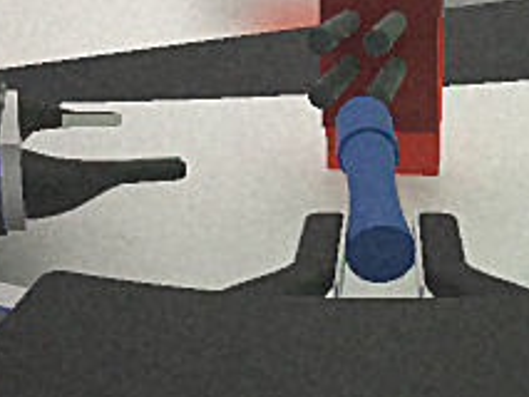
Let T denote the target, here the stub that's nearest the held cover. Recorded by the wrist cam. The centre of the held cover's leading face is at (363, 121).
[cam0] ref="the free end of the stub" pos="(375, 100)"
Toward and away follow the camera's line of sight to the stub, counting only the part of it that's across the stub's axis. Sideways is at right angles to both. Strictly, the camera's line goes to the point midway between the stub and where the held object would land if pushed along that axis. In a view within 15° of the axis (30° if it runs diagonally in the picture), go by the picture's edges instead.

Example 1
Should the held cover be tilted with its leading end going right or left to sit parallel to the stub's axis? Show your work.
Leading end at (363, 121)
50 mm back along its center line: (375, 210)
If it were straight, that would be at (316, 196)
The difference has a component of 56.6 px right
At about 4.87 px/mm, that's 56.6 / 4.87 = 11.6 mm
Its rear end leans asin(11.6 / 50) = 13° that way, so its leading end points left
Answer: right

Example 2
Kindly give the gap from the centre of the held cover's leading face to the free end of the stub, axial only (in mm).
21.5

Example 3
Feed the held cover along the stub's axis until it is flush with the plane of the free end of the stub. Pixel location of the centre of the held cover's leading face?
(376, 100)
